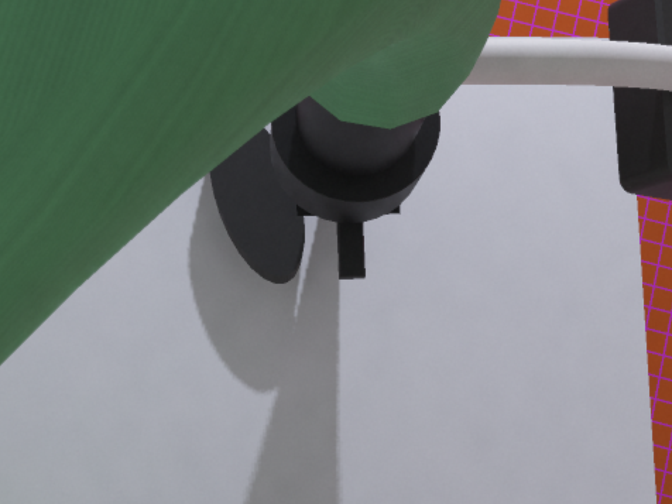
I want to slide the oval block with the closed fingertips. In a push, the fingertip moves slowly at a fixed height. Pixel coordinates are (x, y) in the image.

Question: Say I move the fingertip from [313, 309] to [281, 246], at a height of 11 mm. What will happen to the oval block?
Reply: It slides along with almost no turn.

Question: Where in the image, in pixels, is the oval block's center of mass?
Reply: [255, 196]

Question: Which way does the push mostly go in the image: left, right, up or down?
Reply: up
